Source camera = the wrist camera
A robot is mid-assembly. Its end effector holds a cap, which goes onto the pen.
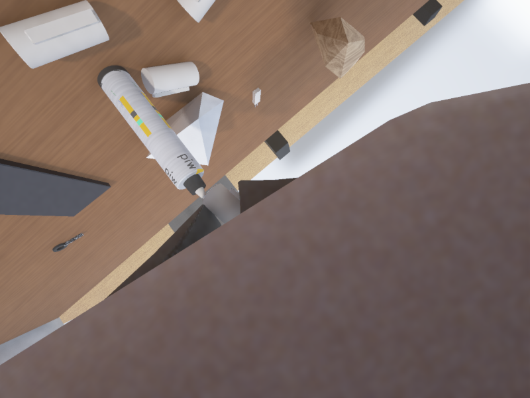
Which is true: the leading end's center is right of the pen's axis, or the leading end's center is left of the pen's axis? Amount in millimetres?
right, 4.5 mm

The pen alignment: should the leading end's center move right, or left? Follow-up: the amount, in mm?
left, 4.5 mm

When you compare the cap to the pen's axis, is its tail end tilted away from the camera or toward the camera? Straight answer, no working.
toward

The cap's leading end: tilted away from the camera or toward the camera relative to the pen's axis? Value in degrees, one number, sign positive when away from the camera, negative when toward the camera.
3

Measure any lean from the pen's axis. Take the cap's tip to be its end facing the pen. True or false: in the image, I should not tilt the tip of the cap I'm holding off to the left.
True

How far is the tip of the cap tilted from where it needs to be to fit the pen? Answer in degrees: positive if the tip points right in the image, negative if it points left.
-10°
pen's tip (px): (204, 196)
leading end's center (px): (212, 193)
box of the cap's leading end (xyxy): [201, 183, 221, 204]
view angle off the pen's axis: 75°
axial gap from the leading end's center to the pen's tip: 1.6 mm
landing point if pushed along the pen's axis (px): (210, 191)
